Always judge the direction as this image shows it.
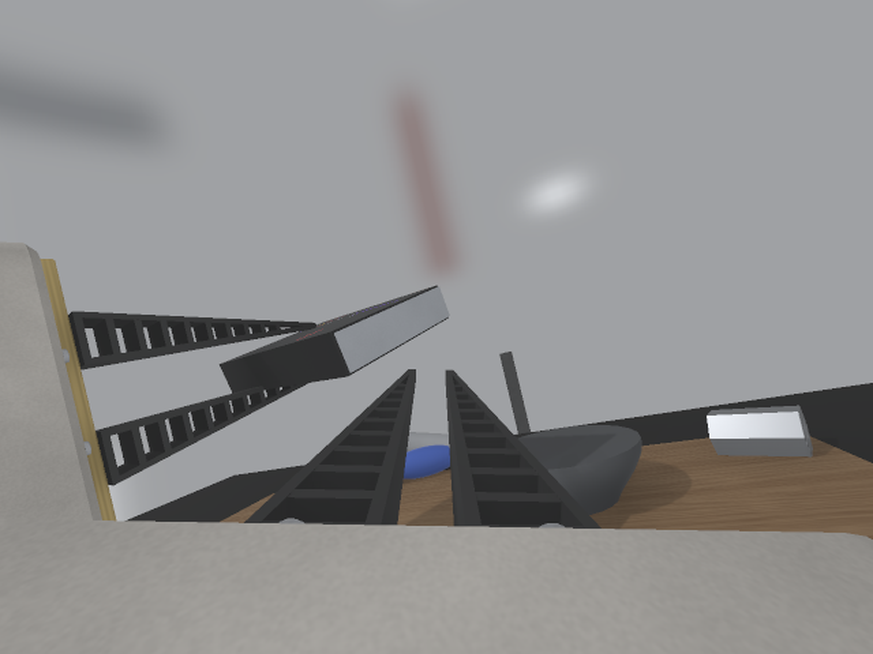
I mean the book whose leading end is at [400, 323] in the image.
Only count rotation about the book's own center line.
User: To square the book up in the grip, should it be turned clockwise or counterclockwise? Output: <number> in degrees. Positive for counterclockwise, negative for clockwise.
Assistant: -11

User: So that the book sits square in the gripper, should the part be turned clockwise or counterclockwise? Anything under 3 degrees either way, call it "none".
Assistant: clockwise
